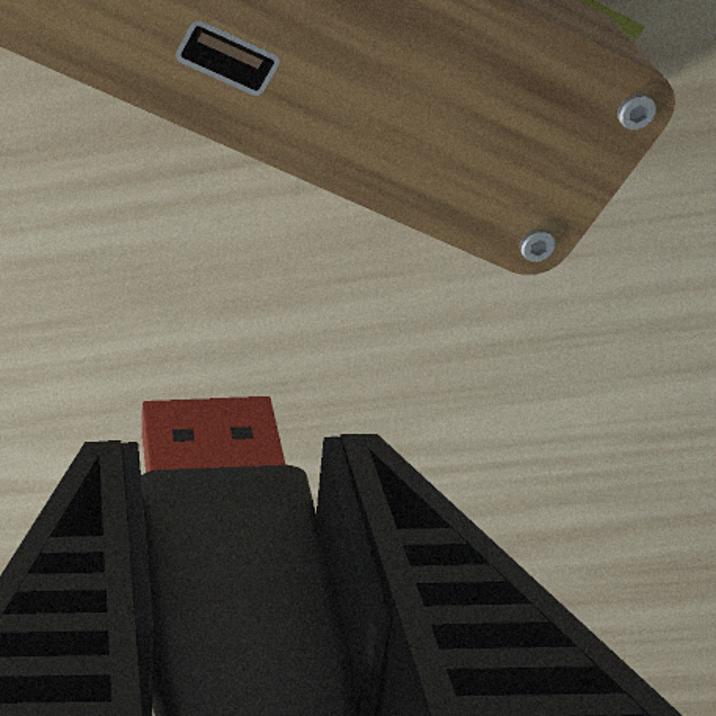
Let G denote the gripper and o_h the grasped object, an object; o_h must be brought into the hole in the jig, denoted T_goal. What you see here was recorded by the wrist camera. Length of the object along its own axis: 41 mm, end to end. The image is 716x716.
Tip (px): (205,416)
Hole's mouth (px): (227,58)
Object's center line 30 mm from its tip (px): (243,644)

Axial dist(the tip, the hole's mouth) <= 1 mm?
No
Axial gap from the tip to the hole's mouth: 84.9 mm
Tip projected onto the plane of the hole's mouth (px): (154,78)
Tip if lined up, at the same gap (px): (314,390)

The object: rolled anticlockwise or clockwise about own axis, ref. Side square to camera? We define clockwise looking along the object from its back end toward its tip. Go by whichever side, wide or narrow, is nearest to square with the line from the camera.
Clockwise

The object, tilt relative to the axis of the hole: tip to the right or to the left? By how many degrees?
0 deg

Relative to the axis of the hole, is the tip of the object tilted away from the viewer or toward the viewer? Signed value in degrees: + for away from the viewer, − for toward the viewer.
-4

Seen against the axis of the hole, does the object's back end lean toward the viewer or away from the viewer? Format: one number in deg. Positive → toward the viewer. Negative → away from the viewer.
-4

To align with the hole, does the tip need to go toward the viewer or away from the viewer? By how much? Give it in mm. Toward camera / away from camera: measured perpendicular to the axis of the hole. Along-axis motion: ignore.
Toward, 0.2 mm

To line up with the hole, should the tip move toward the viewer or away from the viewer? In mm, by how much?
Toward, 0.2 mm

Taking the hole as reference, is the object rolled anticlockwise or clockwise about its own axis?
Anticlockwise

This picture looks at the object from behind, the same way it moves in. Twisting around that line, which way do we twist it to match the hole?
Clockwise.
